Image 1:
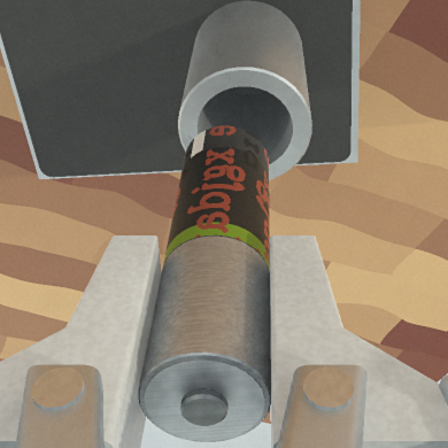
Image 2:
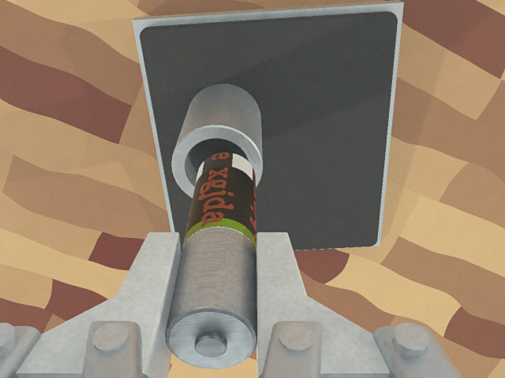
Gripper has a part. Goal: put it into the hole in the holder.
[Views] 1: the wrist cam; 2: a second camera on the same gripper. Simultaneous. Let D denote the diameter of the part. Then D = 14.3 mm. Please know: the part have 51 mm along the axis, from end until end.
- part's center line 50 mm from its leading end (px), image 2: [211, 341]
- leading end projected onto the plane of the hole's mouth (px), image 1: [228, 137]
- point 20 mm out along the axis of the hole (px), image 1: [242, 194]
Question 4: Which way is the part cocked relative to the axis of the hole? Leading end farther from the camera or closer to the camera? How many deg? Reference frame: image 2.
closer, 1°
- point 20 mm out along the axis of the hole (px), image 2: [211, 209]
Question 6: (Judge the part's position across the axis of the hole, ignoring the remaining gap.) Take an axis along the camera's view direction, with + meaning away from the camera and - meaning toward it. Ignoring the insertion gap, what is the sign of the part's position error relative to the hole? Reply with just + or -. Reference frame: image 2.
-
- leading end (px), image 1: [226, 161]
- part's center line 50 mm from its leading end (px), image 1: [204, 402]
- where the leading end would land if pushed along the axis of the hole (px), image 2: [228, 162]
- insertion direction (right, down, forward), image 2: [0.00, -0.51, 0.86]
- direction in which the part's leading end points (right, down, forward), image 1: [0.00, -0.53, 0.85]
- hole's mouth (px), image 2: [217, 168]
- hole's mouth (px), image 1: [245, 129]
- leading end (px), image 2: [226, 177]
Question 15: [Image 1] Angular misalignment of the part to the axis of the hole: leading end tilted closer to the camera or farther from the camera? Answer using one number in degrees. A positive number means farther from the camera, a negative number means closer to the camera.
+1
